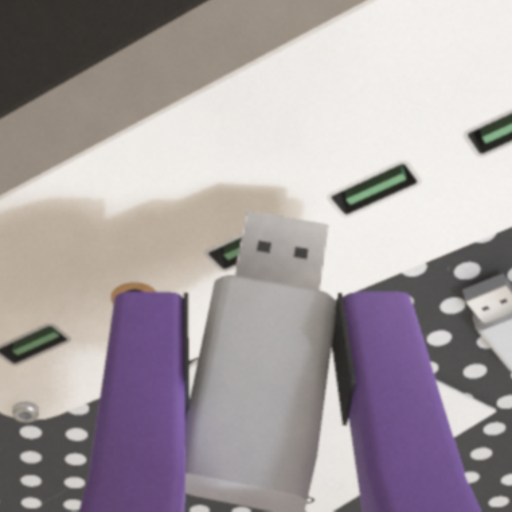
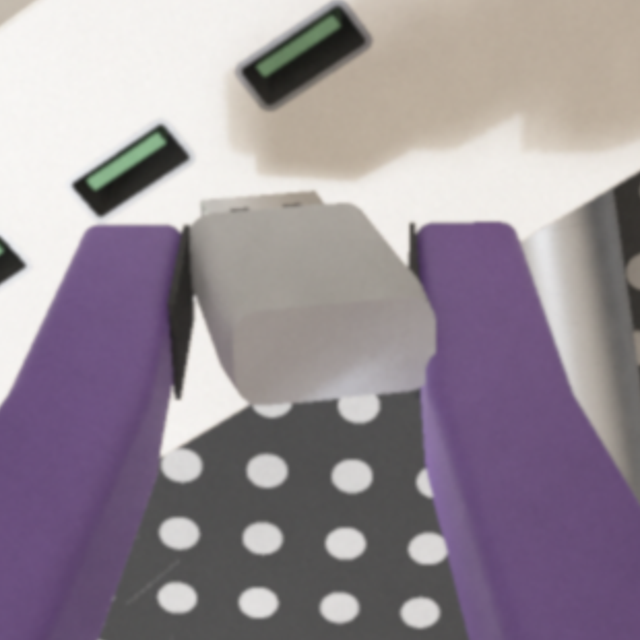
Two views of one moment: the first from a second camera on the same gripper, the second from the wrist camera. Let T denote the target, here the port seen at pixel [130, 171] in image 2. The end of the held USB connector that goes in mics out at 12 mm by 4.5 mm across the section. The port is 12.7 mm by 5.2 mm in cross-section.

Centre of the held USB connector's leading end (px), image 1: (287,224)
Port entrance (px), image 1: (373,189)
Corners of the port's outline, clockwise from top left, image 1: (329,196), (403,162), (419,182), (345,215)
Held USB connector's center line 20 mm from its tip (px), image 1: (266,347)
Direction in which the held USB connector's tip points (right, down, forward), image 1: [0.20, -0.79, 0.58]
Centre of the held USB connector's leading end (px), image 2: (259,215)
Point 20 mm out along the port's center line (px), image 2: (105,262)
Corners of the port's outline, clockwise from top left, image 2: (68,184), (162,121), (192,158), (99,219)
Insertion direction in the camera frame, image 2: [0.00, -0.48, 0.88]
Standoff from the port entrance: 8.4 mm
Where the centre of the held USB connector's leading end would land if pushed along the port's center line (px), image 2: (263,179)
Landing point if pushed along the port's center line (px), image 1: (282,184)
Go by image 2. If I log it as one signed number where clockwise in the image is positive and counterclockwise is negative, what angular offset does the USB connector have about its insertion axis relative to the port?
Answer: 35°
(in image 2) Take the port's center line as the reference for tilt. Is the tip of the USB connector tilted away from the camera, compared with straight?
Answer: Yes
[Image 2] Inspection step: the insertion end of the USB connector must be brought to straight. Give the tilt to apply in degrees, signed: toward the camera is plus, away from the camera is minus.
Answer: 14°
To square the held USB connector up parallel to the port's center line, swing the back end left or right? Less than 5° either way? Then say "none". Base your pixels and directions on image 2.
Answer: Left
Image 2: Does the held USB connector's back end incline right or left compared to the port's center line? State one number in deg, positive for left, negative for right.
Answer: -9
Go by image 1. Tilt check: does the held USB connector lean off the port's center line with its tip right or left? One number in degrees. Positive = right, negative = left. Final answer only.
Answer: 14
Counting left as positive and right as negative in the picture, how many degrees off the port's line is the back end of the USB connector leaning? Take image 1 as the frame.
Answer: 14°
